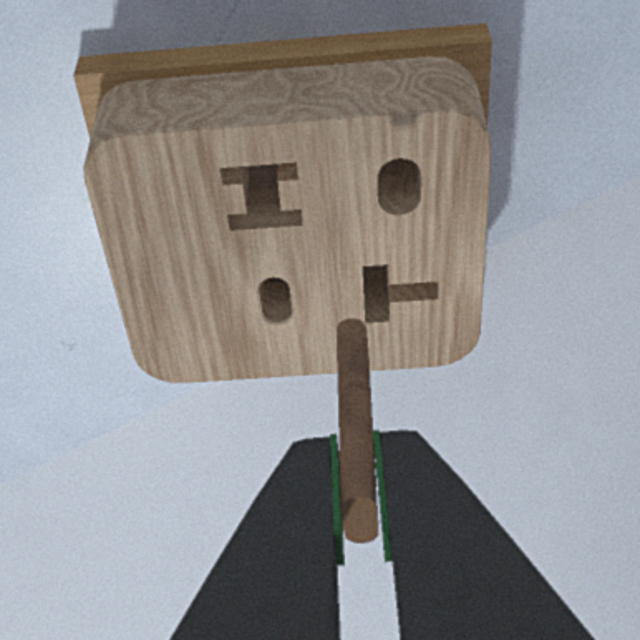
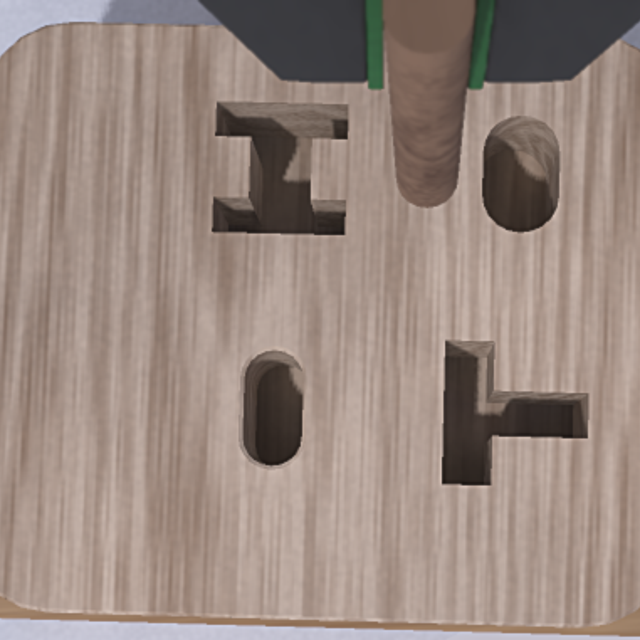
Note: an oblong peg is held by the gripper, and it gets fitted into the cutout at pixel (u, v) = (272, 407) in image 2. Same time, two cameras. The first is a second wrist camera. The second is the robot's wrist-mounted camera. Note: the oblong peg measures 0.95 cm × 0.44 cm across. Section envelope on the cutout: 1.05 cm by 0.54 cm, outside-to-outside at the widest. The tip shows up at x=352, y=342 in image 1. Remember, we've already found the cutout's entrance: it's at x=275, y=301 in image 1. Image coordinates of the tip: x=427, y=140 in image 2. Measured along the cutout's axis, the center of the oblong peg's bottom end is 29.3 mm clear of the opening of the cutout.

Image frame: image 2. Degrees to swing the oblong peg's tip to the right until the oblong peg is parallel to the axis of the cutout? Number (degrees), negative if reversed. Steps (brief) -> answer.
Tip at x=427, y=140
20 mm back along its center line: x=427, y=41
If it were straight, that would be at x=433, y=39
The difference has a component of 5.8 px to the left
At about 17.98 px/mm, that's 5.8 / 17.98 = 0.3 mm
Its rear end leans asin(0.3 / 20) = 1° that way, so its tip points to the right
So: -1
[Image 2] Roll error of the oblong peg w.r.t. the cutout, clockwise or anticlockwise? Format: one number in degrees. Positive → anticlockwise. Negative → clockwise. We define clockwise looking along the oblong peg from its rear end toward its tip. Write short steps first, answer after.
Across its tip, its midline runs from x=395, y=141 to x=458, y=140
Matched to the cutout, that would run from x=396, y=140 to x=458, y=141
So it's rolled about 2° anticlockwise
So: 2
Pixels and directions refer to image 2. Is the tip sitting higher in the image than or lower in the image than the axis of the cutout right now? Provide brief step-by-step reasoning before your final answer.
Tip at x=427, y=140, cutout at x=272, y=407
Gap along the axis ≈ 29.3 mm
Pushed straight in, it lands at x=421, y=231
Its miss has a component of 175.5 px toward the top of the picture
Scale that way ≈ 10.95 px/mm
Offset = 175.5 / 10.95 = 16.0 mm
So: Higher
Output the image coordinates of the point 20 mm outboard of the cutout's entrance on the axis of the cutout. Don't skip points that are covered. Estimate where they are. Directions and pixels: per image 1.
x=274, y=382
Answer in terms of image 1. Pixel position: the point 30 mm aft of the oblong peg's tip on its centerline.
x=359, y=510
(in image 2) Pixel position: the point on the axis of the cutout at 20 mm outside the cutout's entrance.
x=248, y=383
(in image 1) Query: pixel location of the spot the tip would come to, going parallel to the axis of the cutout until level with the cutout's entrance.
x=344, y=220
